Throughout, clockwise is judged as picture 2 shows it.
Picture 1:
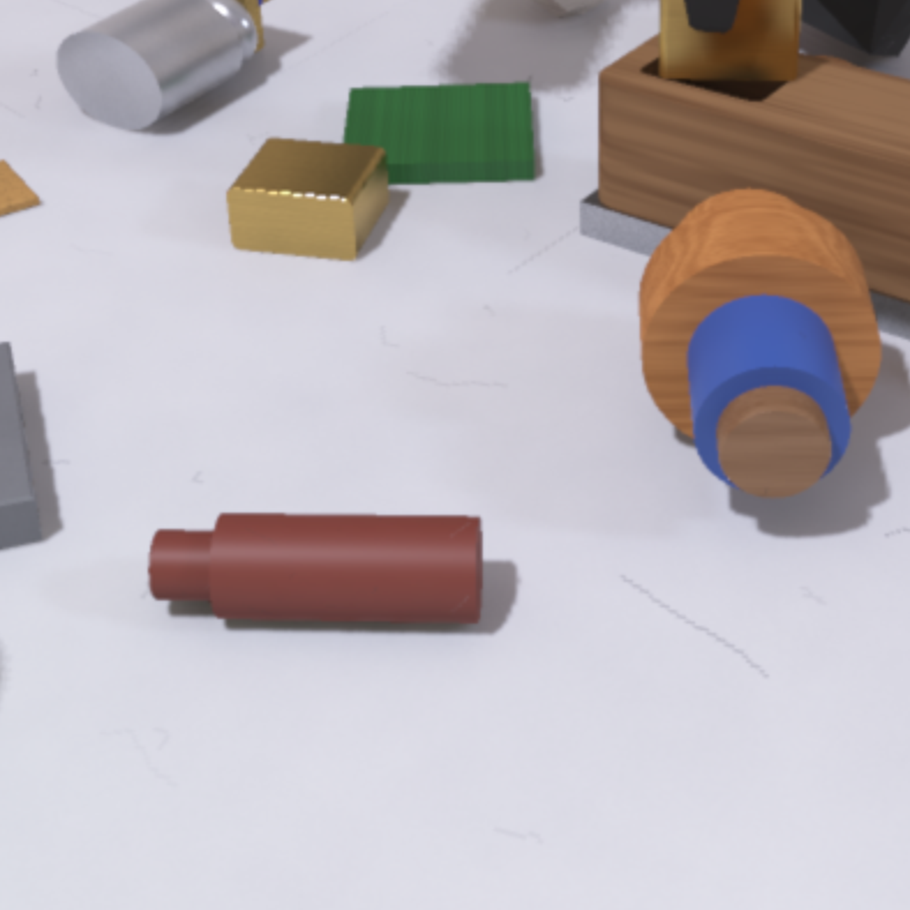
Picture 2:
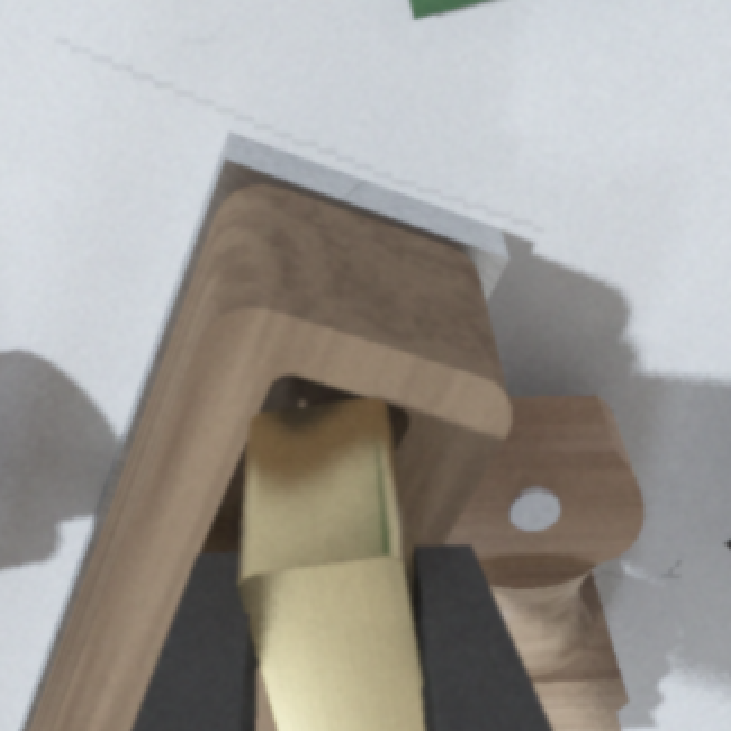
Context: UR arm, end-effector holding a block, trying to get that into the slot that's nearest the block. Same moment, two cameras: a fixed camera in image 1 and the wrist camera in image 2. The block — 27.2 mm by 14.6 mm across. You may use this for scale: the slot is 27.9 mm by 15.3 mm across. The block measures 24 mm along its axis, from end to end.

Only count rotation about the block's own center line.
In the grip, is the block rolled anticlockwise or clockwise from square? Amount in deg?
7.3° anticlockwise
